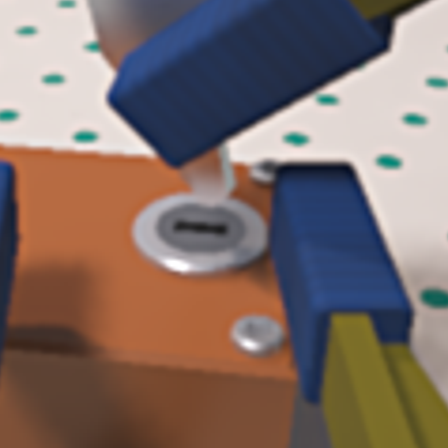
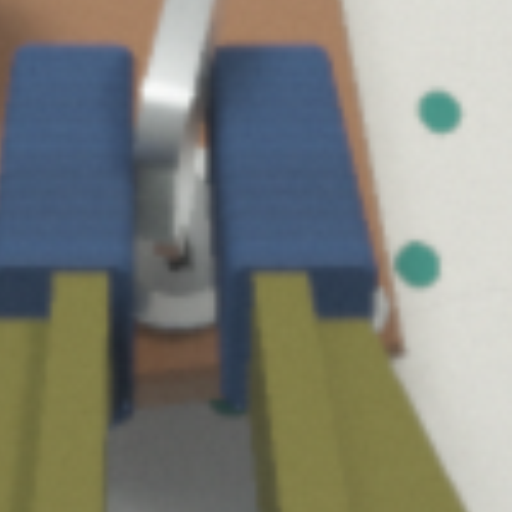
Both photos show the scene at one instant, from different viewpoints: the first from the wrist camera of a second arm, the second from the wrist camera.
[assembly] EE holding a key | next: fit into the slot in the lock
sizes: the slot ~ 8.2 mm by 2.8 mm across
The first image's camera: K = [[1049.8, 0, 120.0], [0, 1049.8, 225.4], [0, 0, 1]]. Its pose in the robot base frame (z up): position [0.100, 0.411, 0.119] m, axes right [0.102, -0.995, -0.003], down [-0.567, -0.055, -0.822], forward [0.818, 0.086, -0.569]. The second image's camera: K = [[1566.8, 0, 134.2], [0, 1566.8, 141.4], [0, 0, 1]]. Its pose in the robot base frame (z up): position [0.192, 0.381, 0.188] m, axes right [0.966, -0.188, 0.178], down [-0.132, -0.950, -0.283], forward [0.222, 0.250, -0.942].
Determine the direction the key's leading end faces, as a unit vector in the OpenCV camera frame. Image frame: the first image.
[0.20, 0.73, 0.65]
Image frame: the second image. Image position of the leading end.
(174, 232)
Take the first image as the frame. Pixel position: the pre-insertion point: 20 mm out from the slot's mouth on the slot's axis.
(206, 112)
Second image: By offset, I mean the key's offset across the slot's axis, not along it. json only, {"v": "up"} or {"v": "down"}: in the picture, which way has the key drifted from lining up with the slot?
{"v": "down"}
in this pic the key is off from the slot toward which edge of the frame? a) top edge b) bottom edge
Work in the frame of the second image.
b
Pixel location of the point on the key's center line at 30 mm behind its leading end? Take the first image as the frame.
(175, 27)
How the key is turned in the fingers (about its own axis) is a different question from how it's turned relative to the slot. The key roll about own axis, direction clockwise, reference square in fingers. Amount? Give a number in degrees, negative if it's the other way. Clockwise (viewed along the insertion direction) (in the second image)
12
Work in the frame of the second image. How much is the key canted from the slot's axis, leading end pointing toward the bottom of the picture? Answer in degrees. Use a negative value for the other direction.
9
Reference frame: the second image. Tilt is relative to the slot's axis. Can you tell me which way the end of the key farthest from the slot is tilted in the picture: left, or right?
Left
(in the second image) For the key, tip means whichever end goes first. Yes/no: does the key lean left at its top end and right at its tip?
yes
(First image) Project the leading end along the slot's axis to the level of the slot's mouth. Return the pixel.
(208, 234)
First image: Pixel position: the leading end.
(210, 200)
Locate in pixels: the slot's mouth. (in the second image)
(175, 232)
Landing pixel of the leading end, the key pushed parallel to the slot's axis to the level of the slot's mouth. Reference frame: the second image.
(162, 245)
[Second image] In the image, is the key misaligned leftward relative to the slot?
Yes
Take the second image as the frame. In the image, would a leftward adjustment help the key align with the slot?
No
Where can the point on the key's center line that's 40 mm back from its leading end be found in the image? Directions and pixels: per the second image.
(185, 40)
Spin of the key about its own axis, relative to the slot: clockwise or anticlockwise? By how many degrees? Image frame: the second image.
clockwise, 21°
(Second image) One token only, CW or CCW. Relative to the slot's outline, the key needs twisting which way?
CCW
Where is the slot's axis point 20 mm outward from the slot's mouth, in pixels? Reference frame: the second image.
(218, 184)
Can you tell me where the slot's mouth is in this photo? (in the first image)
(200, 228)
